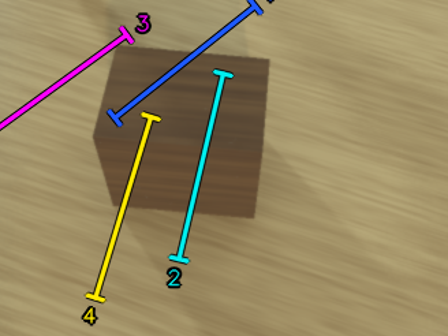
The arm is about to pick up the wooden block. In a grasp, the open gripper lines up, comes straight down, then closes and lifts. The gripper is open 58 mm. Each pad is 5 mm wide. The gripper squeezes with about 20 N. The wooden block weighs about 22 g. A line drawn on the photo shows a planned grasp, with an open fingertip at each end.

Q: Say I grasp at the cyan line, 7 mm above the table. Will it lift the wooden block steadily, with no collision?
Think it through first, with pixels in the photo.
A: Open fingertips: (178, 259) and (223, 73)
Way in: clear.
The fingers overlap it by 29 mm from their tips.
Width at the pads: 26 mm
Once gripped, the pads press on it about 5° from head-on.
Weight: about 22 g
Center of mass: (188, 135), 4 mm horizontally from the middle of where it's gripped
The pads can hold that.
Answer: Yes.
